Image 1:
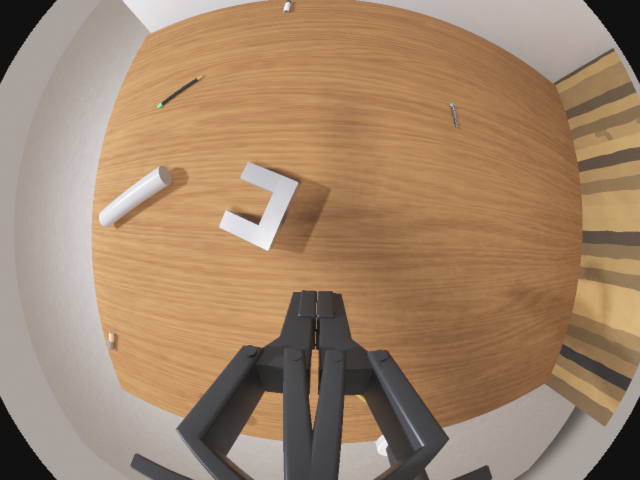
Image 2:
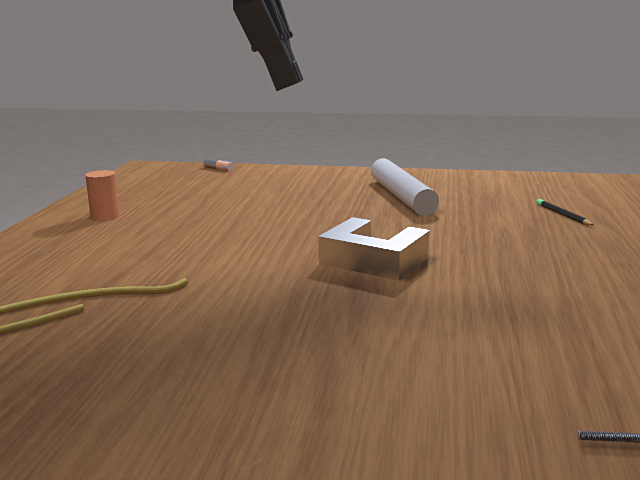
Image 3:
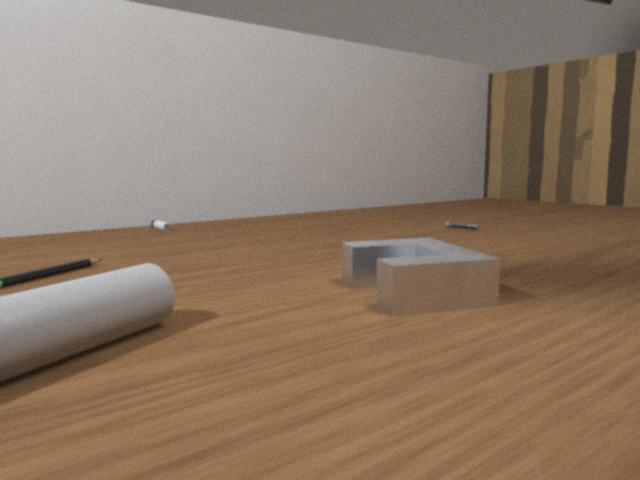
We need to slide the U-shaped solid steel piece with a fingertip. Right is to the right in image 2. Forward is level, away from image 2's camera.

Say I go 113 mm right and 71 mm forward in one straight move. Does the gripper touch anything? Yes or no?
No
